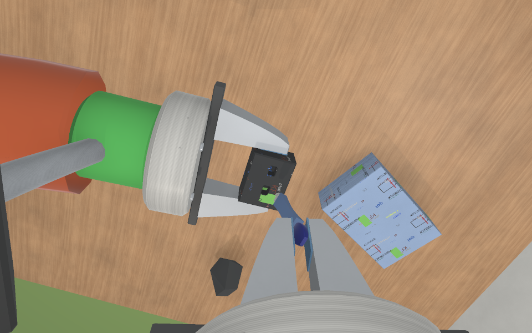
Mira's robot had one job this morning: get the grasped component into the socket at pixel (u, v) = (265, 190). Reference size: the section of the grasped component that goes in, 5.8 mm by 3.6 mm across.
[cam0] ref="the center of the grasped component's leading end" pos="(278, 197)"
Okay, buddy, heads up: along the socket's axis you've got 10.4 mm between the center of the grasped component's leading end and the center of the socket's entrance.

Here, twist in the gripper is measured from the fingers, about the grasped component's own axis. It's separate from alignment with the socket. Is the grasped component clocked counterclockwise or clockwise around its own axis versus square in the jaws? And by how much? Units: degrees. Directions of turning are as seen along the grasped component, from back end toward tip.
Unclear from this view: somewhere between 40° clockwise and 10° clockwise. A closer look or another angle would help.
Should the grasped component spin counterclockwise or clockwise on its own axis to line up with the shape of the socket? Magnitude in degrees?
Unclear from this view: somewhere between 1° clockwise and 29° counterclockwise. A closer look or another angle would help.
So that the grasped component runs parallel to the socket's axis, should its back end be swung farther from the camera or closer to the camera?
Farther
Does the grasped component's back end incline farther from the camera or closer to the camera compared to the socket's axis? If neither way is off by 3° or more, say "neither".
Closer
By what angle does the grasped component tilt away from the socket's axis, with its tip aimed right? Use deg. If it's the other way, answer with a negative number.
-7
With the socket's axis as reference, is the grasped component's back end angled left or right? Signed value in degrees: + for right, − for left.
7
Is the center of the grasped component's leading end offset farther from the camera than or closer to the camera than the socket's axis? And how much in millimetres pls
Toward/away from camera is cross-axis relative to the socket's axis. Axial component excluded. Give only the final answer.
Closer, 0.9 mm
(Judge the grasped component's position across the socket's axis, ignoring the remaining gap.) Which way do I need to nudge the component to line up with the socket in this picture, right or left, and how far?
Left, 7.2 mm
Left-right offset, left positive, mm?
-7.2 mm
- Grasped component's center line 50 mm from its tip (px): (297, 230)
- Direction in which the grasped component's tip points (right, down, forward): [-0.13, -0.20, 0.97]
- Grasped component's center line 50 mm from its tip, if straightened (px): (286, 257)
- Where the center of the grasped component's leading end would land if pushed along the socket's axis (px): (276, 188)
